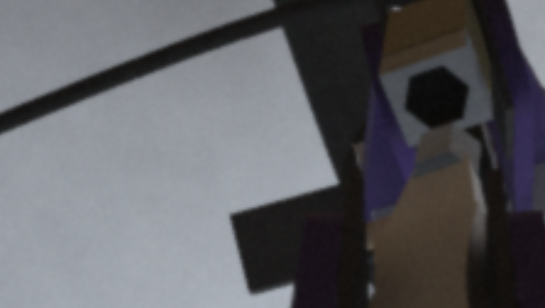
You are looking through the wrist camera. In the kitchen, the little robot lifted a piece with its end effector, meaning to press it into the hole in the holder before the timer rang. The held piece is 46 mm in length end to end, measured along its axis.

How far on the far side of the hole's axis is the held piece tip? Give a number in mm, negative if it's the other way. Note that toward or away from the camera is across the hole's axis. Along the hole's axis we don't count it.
-2.0
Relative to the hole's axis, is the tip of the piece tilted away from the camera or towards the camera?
Away
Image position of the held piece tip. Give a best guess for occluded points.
(448, 153)
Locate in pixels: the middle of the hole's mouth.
(436, 97)
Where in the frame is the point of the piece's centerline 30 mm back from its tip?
(432, 276)
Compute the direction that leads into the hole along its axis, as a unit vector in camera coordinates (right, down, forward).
[0.01, -0.57, 0.82]
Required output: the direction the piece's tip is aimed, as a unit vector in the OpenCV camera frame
[0.06, -0.54, 0.84]
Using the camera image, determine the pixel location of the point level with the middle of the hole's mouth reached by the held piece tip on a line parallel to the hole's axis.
(449, 85)
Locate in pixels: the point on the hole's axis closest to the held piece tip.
(433, 167)
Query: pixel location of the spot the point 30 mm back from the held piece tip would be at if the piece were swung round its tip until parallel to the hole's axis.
(446, 287)
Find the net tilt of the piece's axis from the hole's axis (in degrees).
3°
